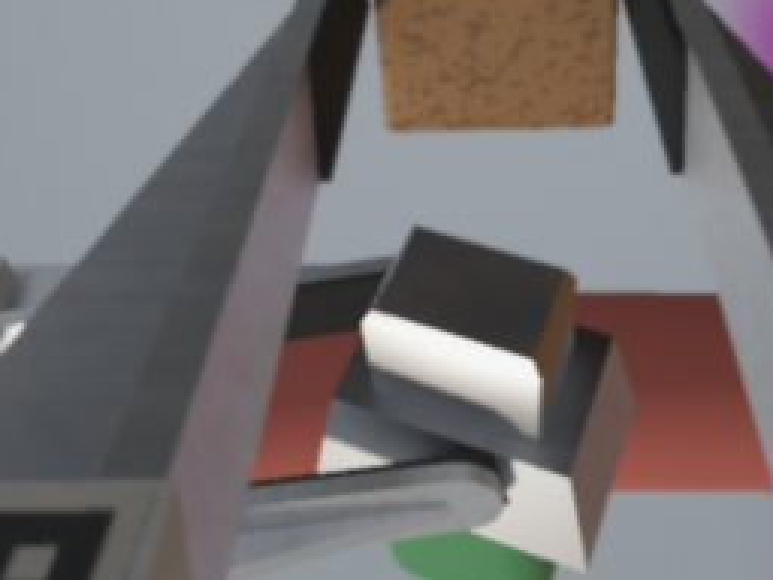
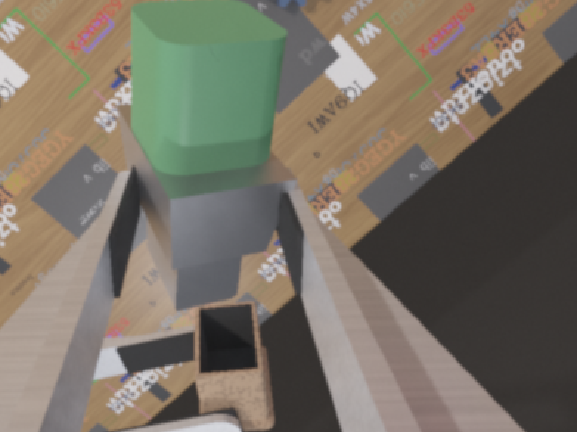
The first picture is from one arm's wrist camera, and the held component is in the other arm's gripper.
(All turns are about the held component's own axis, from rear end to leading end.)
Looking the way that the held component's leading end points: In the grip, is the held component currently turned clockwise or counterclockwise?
Counterclockwise
